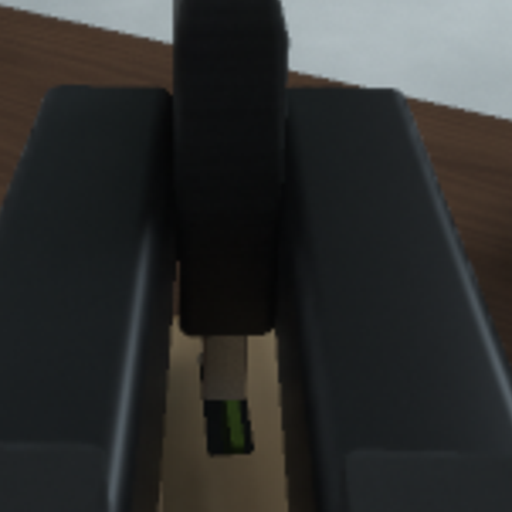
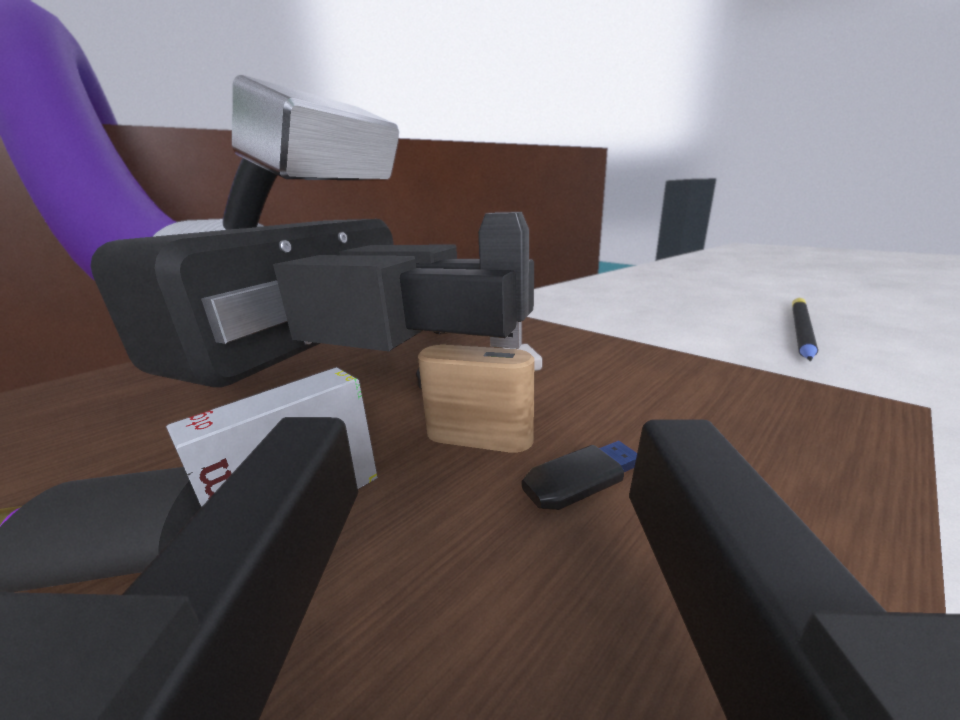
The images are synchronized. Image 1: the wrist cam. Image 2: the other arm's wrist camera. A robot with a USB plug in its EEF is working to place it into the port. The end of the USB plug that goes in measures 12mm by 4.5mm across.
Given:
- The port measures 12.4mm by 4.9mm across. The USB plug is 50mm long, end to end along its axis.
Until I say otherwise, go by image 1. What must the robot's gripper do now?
Turn the USB plug 3.2 degrees anticlockwise, as seen from its top. Shift the USB plug 2.8 mm toward the viewer. Then guide it straight in.
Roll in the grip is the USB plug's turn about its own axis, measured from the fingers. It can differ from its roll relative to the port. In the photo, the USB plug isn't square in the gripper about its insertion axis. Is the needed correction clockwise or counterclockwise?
Clockwise
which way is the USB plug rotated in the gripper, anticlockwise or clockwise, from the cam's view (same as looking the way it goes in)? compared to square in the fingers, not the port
anticlockwise
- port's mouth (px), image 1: (224, 399)
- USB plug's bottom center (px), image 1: (222, 352)
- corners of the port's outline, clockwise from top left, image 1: (198, 352), (239, 349), (255, 453), (208, 457)
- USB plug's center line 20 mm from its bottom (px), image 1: (223, 213)
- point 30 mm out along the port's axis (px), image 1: (226, 187)
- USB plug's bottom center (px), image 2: (505, 345)
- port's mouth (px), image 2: (499, 354)
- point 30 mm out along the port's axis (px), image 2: (497, 281)
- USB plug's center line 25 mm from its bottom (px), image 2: (504, 284)
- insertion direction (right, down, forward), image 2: [0.05, 0.92, 0.39]
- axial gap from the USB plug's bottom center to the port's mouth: 4.1 mm
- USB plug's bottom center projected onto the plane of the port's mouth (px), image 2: (505, 355)
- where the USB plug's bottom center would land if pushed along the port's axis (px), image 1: (221, 376)
